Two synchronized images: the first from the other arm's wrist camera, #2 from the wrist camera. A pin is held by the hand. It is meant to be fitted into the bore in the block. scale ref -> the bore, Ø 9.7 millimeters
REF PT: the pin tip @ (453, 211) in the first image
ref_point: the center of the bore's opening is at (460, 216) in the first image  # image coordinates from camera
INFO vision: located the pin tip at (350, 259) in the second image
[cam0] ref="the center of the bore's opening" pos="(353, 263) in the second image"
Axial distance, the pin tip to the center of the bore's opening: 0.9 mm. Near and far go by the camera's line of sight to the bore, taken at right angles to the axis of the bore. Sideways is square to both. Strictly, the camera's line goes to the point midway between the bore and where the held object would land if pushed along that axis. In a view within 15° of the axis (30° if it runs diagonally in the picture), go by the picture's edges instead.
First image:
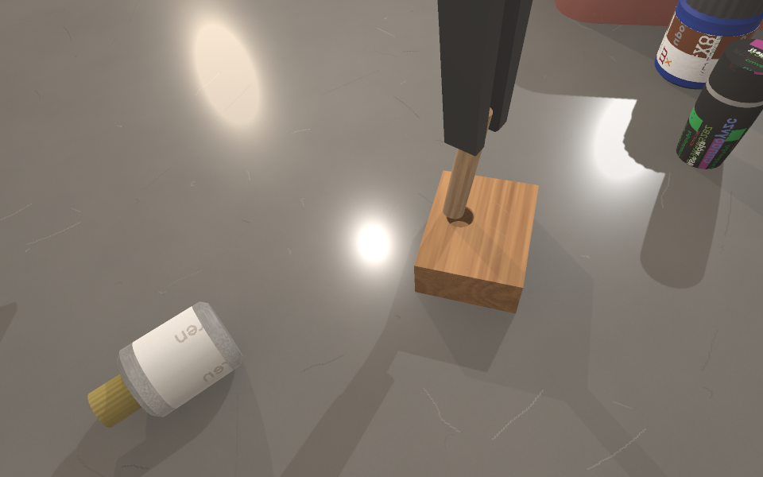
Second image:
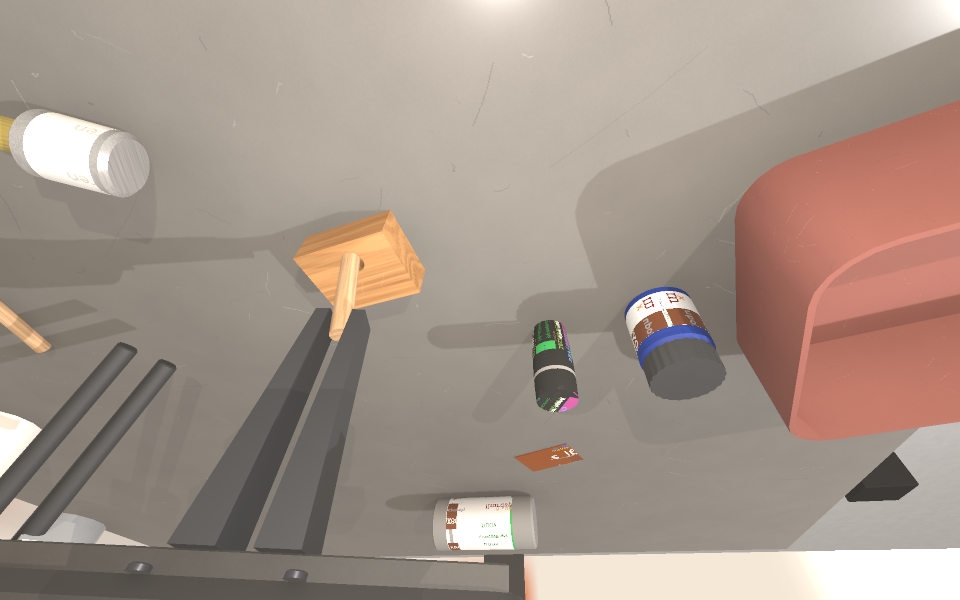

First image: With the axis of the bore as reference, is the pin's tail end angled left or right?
Right

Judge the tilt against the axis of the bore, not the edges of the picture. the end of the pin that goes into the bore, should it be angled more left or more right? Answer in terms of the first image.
right

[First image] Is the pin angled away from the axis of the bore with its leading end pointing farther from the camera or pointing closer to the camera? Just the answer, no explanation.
Closer

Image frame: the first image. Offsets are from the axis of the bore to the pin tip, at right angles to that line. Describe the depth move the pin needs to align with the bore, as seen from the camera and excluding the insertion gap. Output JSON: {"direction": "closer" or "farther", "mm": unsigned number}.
{"direction": "closer", "mm": 1}

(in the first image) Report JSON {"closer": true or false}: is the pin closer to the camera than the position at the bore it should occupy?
{"closer": false}
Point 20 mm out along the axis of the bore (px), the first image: (463, 178)
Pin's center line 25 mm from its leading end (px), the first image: (467, 157)
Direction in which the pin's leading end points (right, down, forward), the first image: [-0.08, 0.67, 0.74]
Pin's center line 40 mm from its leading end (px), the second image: (341, 327)
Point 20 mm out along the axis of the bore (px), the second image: (339, 292)
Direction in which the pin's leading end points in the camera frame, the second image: [-0.13, -0.73, 0.67]
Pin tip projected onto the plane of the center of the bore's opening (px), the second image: (351, 258)
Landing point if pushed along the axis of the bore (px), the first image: (453, 212)

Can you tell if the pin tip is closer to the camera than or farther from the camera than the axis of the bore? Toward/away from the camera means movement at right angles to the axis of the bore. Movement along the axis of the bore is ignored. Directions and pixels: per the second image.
Closer

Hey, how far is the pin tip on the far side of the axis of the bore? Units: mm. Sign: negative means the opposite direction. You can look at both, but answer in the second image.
-3
